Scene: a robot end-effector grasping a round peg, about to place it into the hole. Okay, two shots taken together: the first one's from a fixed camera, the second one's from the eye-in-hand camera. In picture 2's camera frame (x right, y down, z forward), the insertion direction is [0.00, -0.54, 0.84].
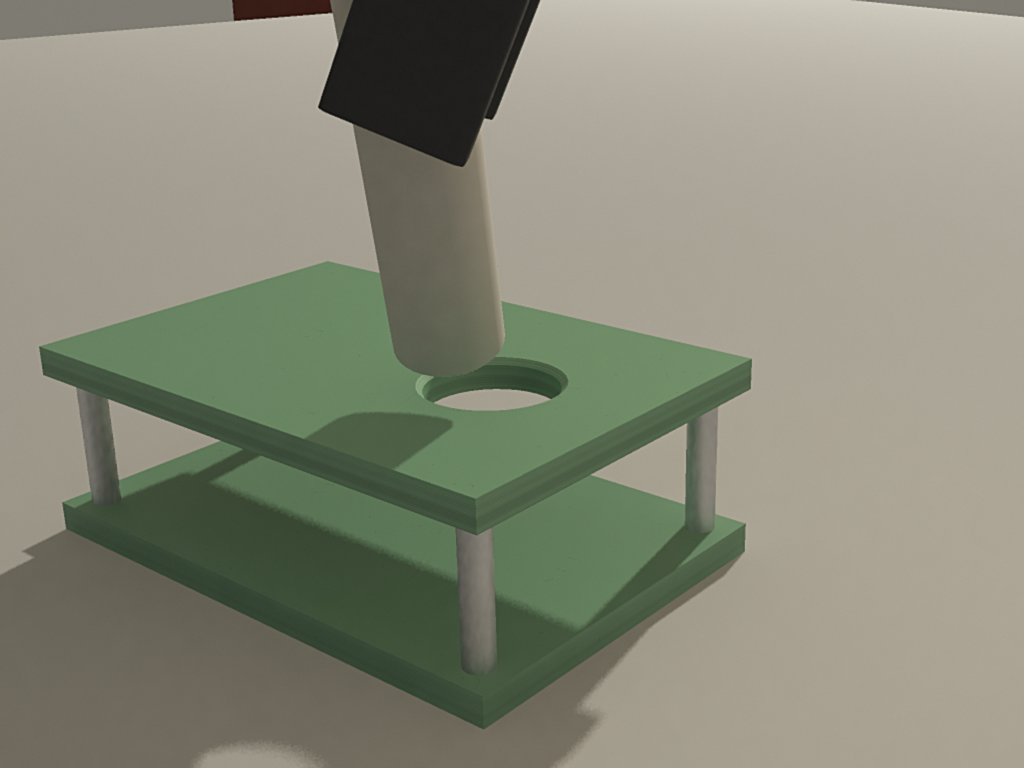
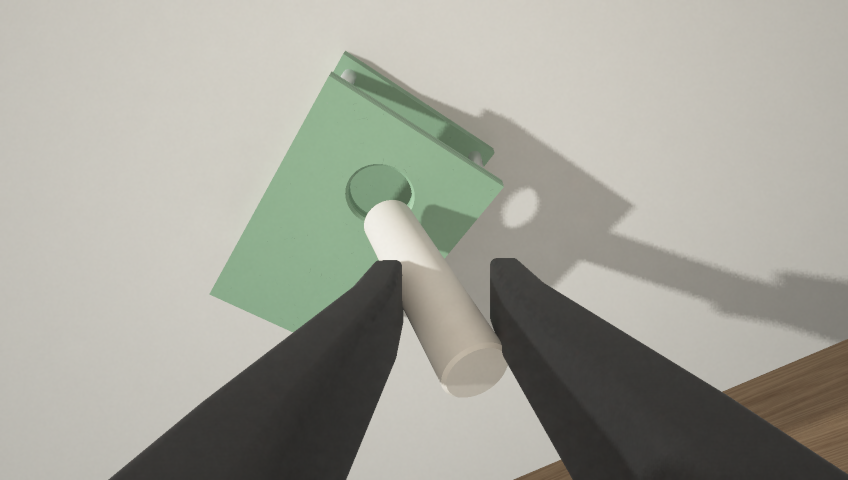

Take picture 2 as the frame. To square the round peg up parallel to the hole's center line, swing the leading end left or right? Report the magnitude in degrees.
Right, 20°
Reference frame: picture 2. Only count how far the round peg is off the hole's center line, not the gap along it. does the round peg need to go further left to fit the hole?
yes
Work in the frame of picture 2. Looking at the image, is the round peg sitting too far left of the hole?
No
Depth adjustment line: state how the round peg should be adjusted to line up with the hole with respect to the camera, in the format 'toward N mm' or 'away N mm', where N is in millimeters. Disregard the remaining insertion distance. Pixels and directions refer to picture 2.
toward 5 mm
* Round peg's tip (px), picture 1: [449, 344]
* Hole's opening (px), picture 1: [491, 382]
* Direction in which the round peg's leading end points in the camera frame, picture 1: [0.08, 0.75, 0.65]
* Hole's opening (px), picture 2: [380, 196]
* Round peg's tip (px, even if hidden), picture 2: [388, 221]
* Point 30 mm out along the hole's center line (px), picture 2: [371, 243]
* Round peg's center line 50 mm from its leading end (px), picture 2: [443, 316]
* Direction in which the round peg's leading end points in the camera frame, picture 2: [-0.35, -0.52, 0.78]
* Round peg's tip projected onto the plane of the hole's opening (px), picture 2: [389, 211]
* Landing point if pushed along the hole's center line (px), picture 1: [451, 388]
